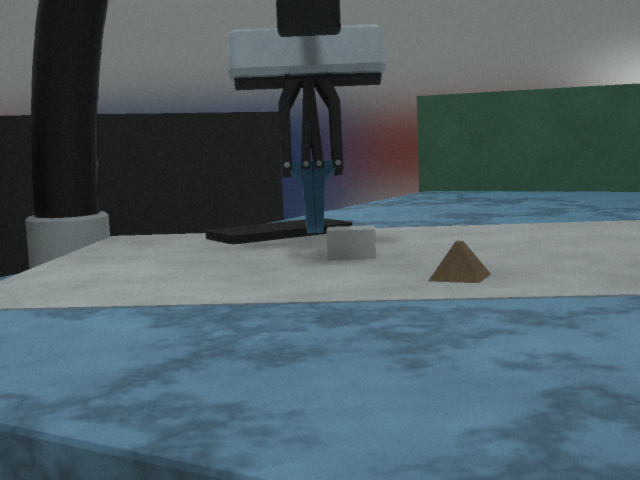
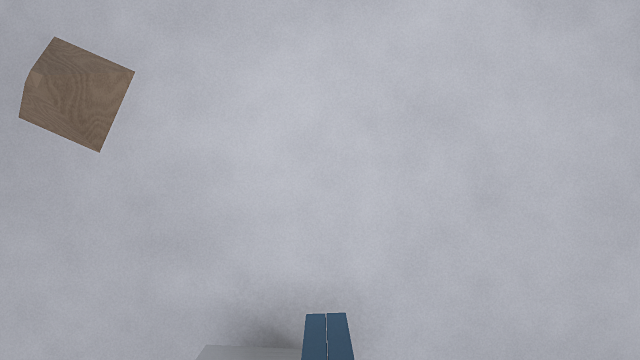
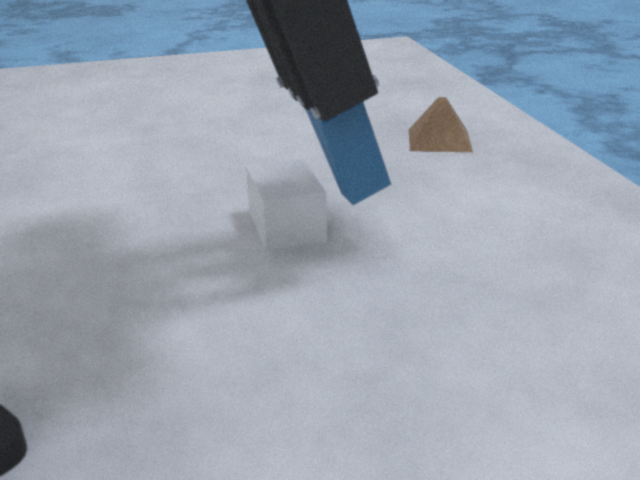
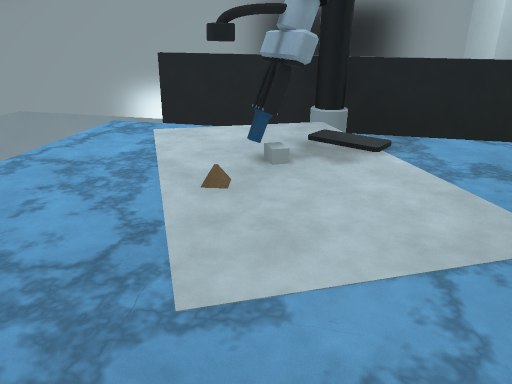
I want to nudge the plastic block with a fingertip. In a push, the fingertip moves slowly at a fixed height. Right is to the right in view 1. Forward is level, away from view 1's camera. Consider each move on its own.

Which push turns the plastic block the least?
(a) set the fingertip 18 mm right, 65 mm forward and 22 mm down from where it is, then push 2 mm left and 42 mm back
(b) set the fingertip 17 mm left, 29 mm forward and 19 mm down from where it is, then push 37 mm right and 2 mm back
(b)
